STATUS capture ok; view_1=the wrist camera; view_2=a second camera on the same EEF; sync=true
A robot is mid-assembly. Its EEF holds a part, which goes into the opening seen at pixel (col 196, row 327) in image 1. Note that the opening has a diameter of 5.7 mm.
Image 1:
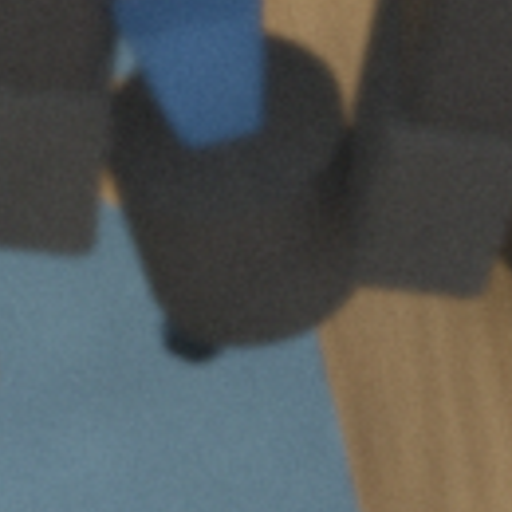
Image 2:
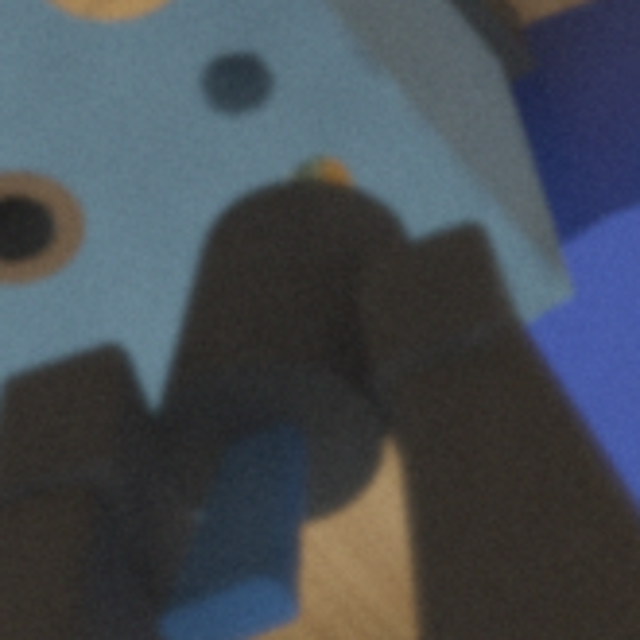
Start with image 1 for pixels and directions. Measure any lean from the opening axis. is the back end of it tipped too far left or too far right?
left
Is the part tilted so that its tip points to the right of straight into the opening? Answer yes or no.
yes
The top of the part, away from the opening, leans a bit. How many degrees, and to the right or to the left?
14° to the left
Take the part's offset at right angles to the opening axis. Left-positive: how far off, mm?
-5.3 mm
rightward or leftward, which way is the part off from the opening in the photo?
rightward
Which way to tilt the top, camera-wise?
Toward the camera.
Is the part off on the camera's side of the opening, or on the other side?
the camera's side
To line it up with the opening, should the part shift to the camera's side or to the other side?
the other side
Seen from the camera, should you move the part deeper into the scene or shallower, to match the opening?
Deeper
